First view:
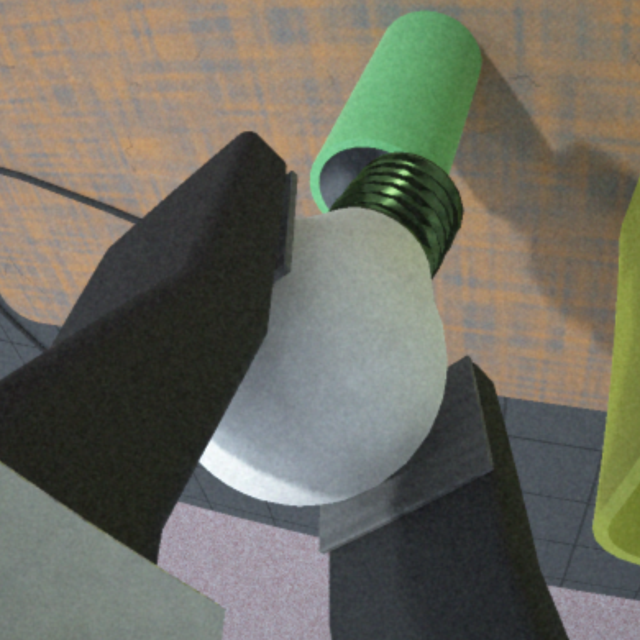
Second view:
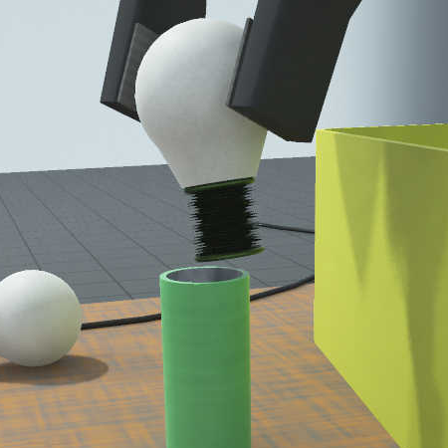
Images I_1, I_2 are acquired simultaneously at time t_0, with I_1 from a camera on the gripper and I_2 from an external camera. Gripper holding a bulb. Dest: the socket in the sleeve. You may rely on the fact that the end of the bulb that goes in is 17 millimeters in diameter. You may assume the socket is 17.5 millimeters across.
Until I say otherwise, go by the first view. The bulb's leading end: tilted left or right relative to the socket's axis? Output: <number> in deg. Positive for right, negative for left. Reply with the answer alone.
+8
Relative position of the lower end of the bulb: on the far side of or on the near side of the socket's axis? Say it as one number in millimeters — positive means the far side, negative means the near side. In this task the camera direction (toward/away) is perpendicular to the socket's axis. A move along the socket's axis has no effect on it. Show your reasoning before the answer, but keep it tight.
The first view: leading end at (409, 200), socket at (372, 193)
The second view: leading end at (229, 256), socket at (204, 274)
Let g be the gap along the axis, d the offset away from the first view's camera, and s the offset to the right in the first view
s ≈ 5.5 mm
In the first view it looks -1.2 mm out along the axis: 0.66 g + 0.75 d - 0.03 s = -1.2
In the second view it looks 4.0 mm out along the axis: 0.98 g - 0.19 d - 0.02 s = 4.0
Solving: g = 3.4 mm, d = -4.3 mm
So: -4.3
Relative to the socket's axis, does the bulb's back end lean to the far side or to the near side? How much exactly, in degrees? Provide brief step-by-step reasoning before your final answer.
If it were straight, the bulb would be seen about 41° from end-on
It's seen about 36° from end-on
Its back end leans 41 - 36 = 5° to the near side, so its leading end points to the far side
So: near side, 5°
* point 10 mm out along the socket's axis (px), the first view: (355, 235)
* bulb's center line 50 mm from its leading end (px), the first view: (246, 447)
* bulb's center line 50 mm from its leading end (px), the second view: (197, 32)
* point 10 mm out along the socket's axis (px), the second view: (203, 230)
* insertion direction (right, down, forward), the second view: [0.03, 0.96, 0.28]
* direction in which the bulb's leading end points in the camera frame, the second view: [0.15, 0.97, 0.17]
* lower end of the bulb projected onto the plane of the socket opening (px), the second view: (229, 270)
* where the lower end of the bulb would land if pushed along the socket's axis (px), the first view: (414, 187)
